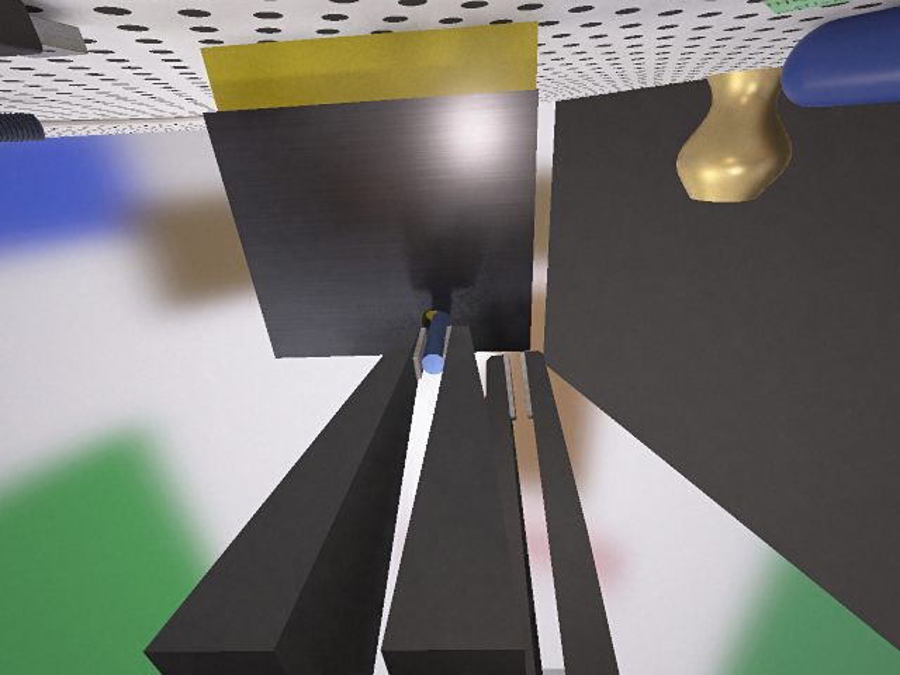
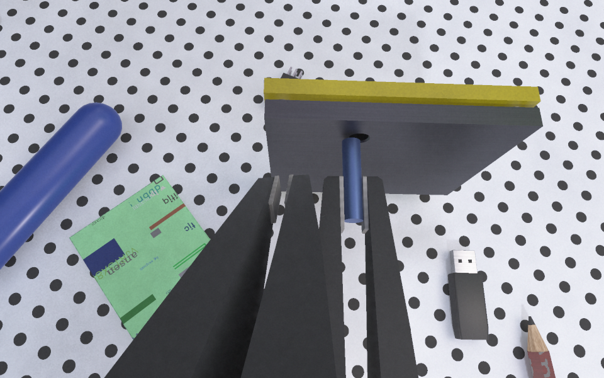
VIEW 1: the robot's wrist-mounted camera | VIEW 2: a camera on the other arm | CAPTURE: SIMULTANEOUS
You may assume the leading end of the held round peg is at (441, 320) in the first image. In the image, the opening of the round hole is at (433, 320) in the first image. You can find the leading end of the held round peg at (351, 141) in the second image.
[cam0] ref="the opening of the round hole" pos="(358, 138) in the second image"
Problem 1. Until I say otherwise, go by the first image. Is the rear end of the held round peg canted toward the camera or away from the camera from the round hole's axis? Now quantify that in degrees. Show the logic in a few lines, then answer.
If it were straight, the held round peg would be seen about 25° from end-on
It's seen about 25° from end-on
Its rear end leans 25 - 25 = 0°
Answer: 0°
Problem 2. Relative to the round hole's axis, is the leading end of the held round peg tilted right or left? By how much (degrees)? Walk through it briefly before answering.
Leading end at (441, 320)
20 mm back along its center line: (436, 349)
If it were straight, that would be at (436, 349)
The difference has a component of 0.0 px right
At about 3.44 px/mm, that's 0.0 / 3.44 = 0.0 mm
Its rear end leans asin(0.0 / 20) = 0° that way
Answer: 0°
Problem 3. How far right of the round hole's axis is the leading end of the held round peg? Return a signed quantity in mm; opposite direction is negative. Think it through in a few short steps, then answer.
Leading end at (441, 320), round hole at (433, 320)
Gap along the axis ≈ 1.2 mm
Pushed straight in, it lands at (441, 319)
Its miss has a component of 7.8 px right
Scale that way ≈ 2.97 px/mm
Offset = 7.8 / 2.97 = 2.6 mm
Answer: 2.6
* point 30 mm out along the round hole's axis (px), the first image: (423, 365)
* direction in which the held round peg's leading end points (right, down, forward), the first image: [0.04, -0.46, 0.89]
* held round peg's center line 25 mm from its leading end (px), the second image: (353, 209)
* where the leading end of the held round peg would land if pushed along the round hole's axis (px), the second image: (350, 138)
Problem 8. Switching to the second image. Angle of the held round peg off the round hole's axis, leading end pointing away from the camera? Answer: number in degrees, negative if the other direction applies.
0
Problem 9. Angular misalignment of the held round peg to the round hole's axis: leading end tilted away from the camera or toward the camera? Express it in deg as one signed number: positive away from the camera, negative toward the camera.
0
